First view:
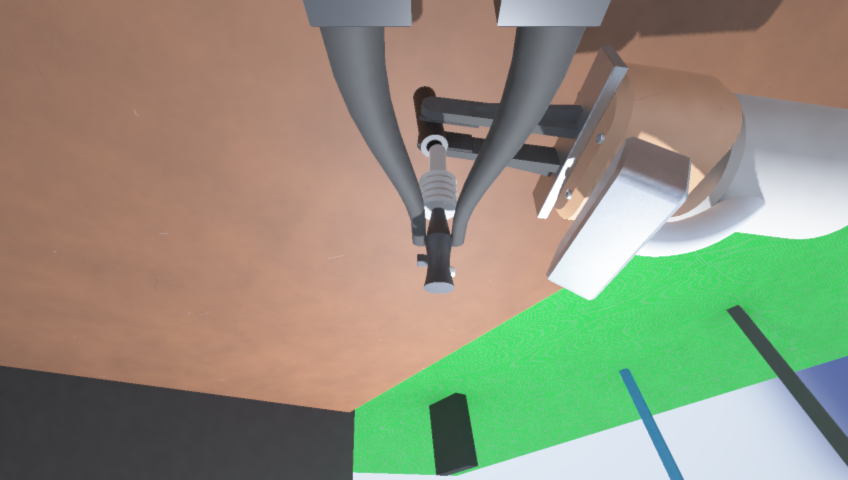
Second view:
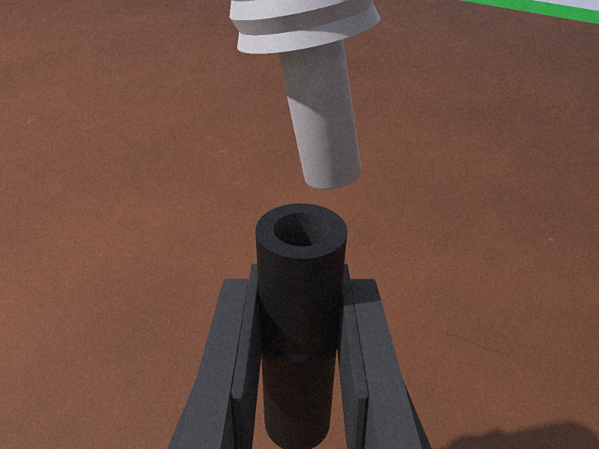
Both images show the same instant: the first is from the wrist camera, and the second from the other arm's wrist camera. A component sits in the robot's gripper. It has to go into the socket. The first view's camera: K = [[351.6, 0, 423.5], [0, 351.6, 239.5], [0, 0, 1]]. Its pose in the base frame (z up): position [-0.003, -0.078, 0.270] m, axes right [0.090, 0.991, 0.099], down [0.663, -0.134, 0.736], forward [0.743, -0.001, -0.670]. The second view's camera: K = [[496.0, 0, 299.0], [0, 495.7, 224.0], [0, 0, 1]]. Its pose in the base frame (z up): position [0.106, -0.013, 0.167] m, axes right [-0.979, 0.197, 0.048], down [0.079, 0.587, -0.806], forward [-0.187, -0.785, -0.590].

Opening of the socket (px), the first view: x=434, y=146
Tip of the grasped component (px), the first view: x=437, y=150
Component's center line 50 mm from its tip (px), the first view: x=438, y=247
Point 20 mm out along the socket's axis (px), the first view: x=439, y=173
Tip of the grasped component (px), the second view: x=333, y=176
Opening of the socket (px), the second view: x=301, y=228
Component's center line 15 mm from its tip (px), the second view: x=313, y=61
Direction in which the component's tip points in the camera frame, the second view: [0.19, 0.84, 0.51]
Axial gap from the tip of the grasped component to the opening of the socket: 8.6 mm
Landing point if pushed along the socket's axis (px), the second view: x=330, y=228
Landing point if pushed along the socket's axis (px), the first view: x=435, y=139
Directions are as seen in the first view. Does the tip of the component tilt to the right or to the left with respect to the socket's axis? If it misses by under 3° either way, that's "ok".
Right
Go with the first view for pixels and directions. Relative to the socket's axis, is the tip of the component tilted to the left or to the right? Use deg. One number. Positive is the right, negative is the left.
8
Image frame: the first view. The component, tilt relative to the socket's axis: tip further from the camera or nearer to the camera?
Nearer
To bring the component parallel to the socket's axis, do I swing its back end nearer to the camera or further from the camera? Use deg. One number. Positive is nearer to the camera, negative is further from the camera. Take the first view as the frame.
10
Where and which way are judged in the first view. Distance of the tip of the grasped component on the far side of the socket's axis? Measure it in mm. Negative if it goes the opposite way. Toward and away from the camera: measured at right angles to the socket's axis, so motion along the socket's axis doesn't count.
-3.9
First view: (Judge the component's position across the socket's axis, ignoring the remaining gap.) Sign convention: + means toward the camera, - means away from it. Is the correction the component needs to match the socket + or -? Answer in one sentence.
The correction is -.
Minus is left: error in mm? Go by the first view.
1.1 mm
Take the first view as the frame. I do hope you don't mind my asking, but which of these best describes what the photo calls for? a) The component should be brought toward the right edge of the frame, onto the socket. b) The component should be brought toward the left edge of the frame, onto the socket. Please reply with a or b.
b
